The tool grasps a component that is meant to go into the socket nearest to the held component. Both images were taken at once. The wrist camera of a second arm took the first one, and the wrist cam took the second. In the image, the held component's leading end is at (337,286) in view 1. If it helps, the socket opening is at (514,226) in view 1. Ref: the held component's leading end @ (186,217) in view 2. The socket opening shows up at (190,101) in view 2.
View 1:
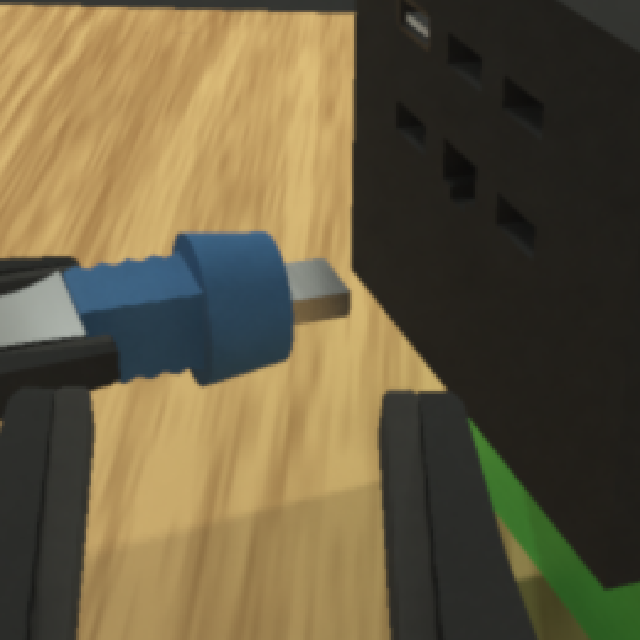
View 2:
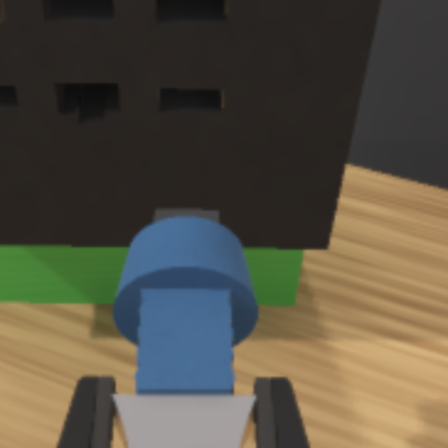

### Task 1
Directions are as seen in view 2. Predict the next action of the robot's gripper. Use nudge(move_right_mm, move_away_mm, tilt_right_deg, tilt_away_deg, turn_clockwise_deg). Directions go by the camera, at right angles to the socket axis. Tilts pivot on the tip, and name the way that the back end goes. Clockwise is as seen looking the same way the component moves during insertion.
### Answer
nudge(0.5, -5.6, 0, 0, 0)
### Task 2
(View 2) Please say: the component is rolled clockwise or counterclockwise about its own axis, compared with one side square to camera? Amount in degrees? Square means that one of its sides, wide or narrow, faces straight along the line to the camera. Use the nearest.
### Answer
0.0 degrees
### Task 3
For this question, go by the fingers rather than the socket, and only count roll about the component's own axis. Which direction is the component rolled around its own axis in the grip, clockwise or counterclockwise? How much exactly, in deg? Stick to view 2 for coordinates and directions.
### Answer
0.0 degrees
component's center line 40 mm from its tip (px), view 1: (66,329)
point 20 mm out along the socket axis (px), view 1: (390,245)
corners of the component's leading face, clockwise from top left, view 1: (325,258), (350,291), (350,314), (325,281)
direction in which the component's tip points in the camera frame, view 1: [0.95, -0.12, 0.29]
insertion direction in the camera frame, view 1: [0.95, -0.12, 0.29]
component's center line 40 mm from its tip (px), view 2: (184,419)
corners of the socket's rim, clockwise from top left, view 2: (158,88), (223,89), (221,113), (158,112)
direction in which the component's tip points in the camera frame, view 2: [-0.01, -0.70, 0.71]
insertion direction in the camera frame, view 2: [-0.01, -0.70, 0.71]
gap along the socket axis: 28.0 mm
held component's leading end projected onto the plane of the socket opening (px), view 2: (188,124)
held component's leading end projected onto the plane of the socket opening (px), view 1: (511,258)
